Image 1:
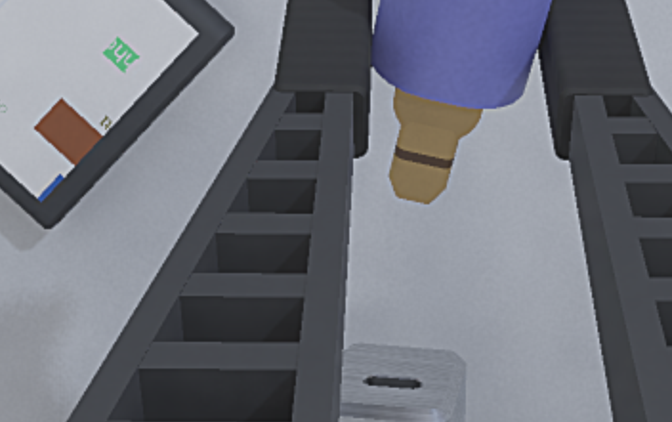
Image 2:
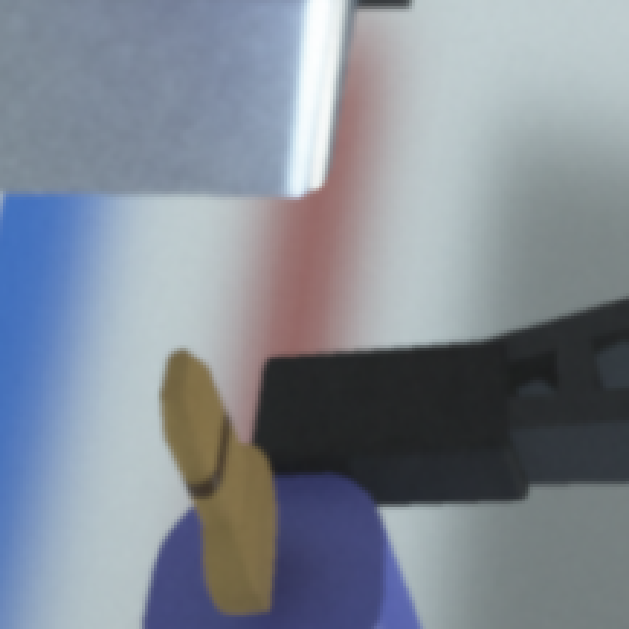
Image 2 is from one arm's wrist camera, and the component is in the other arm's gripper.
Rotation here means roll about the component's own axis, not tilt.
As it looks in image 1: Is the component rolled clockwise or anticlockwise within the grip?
Clockwise
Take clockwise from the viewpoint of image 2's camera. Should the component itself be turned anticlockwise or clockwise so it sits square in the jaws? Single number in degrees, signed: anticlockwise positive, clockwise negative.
-6
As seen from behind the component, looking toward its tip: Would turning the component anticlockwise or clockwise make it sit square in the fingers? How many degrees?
Anticlockwise, 6°
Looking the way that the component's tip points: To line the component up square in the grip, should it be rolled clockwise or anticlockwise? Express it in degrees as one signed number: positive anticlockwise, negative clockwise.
6
